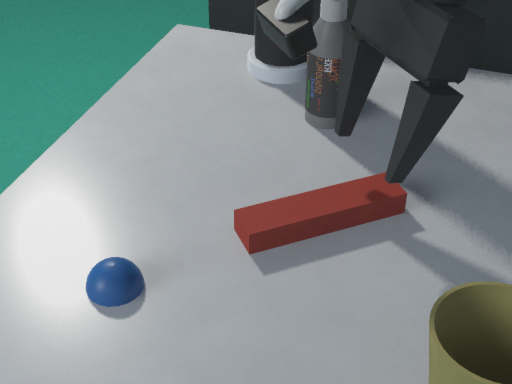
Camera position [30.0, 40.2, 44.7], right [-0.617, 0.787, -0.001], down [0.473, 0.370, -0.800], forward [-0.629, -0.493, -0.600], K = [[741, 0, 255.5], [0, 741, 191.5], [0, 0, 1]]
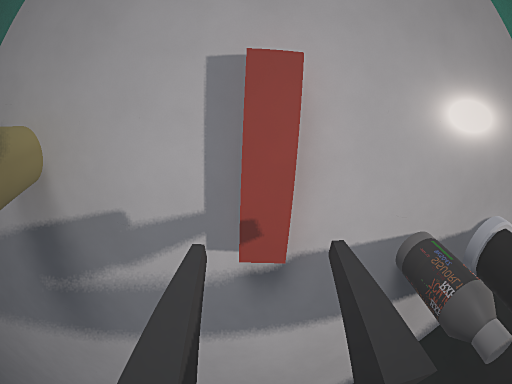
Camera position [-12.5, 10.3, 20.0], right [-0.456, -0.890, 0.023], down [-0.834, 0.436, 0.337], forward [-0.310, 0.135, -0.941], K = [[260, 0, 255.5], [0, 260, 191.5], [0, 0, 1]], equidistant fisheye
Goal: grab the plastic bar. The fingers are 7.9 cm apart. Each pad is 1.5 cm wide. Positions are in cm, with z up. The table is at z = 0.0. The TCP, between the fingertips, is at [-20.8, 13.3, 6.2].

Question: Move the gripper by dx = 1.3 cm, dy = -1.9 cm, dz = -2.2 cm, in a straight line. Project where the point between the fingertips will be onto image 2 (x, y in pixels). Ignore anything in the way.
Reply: [283, 206]

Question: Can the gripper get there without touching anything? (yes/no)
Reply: yes

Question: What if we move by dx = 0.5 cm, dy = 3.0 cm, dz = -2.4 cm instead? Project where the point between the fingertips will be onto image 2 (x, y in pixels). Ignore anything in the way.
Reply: [225, 242]

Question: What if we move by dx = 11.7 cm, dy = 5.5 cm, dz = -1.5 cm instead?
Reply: [108, 125]
